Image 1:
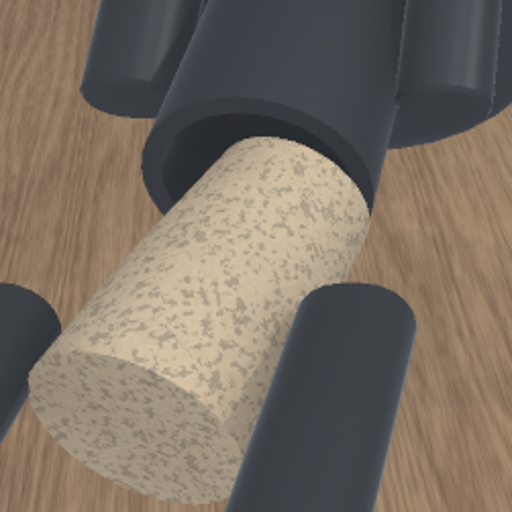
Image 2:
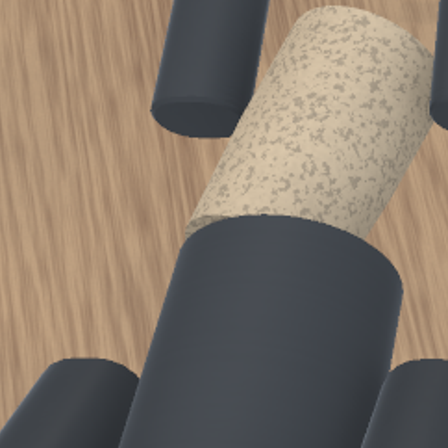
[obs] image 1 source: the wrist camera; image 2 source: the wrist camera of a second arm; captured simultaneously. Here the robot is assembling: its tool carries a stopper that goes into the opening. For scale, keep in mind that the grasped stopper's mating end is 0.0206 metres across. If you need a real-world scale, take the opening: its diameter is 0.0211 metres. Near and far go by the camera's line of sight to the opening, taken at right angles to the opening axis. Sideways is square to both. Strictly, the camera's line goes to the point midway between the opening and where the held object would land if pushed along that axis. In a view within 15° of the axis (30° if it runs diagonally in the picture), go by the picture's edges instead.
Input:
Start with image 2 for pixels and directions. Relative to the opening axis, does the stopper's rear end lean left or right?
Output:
Right
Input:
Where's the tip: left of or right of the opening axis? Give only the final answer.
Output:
Left
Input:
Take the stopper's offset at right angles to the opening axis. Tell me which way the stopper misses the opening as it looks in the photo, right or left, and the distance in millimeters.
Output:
Left, 4.2 millimeters
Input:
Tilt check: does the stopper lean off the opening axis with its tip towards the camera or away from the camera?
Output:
Away
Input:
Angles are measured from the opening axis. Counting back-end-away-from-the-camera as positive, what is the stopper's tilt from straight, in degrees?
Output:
-5 degrees
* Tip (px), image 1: (294,199)
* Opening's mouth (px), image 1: (258,184)
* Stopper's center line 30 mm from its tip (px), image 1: (150,410)
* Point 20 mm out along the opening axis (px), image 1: (212,320)
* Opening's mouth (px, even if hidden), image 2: (292,280)
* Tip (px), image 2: (257,263)
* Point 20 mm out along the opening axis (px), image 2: (323,148)
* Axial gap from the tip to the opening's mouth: 2.3 mm
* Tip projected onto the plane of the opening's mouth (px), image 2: (253,280)
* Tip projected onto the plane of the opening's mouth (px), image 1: (298,184)
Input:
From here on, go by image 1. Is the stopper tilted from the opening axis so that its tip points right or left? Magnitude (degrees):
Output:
Right, 13°
